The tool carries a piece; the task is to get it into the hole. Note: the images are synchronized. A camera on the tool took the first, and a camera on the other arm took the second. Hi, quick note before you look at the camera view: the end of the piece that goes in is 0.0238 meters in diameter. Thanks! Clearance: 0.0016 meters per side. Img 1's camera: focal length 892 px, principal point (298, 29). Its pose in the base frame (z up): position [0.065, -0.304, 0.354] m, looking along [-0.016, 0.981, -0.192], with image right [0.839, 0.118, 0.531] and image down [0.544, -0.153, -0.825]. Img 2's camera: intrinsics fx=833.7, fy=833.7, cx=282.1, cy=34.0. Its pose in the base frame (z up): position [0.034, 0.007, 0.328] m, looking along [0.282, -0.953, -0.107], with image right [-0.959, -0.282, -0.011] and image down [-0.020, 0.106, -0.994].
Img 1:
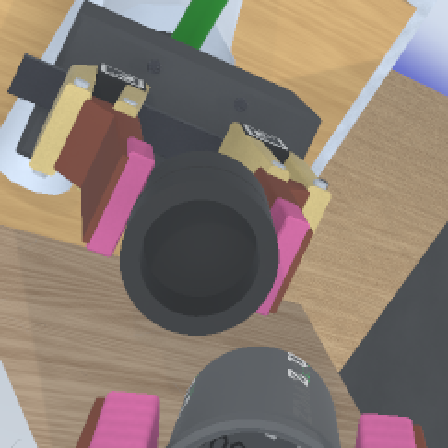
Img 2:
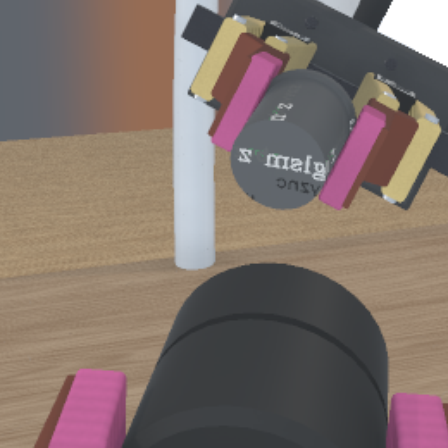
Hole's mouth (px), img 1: (200, 258)
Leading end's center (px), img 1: (258, 424)
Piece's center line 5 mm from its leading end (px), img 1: (256, 439)
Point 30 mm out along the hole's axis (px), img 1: (198, 310)
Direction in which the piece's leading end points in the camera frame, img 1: [0.00, -0.01, 1.00]
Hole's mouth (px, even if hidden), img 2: (277, 359)
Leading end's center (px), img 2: (277, 165)
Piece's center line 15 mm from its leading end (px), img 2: (292, 139)
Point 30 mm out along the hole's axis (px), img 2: (299, 259)
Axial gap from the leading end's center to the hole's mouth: 67.4 mm
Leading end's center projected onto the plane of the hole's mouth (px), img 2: (219, 345)
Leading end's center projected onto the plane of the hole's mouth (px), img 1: (241, 270)
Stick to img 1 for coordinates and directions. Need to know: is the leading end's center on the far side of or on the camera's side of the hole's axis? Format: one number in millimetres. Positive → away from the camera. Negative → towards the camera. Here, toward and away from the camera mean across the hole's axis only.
3.5
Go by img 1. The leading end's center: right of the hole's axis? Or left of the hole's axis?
Right
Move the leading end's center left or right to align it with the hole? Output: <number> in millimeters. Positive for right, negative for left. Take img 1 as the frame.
-9.1
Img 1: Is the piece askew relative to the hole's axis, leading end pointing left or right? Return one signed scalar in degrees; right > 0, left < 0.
5
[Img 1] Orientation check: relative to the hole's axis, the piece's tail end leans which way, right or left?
Left
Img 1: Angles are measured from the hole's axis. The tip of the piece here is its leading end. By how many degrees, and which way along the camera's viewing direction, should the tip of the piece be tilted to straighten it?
4° toward the camera
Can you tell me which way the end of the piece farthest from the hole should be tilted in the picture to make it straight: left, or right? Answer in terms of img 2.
Left
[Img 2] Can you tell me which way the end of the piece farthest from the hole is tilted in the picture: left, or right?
Right
